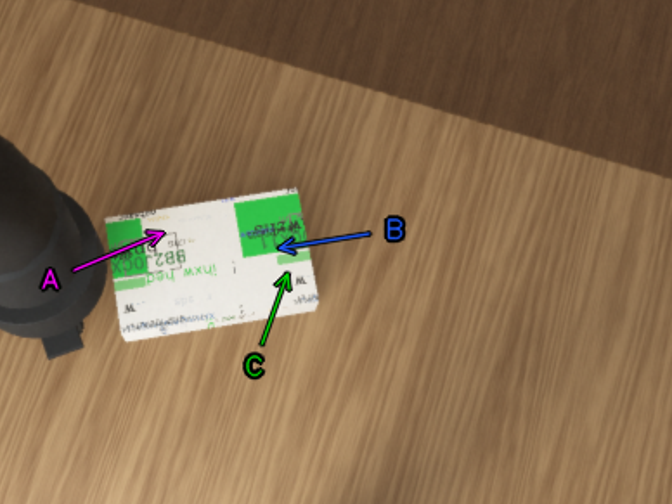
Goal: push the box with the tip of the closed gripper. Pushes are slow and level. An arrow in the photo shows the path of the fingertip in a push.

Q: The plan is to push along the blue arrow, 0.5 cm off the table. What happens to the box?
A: It slides along with almost no turn.
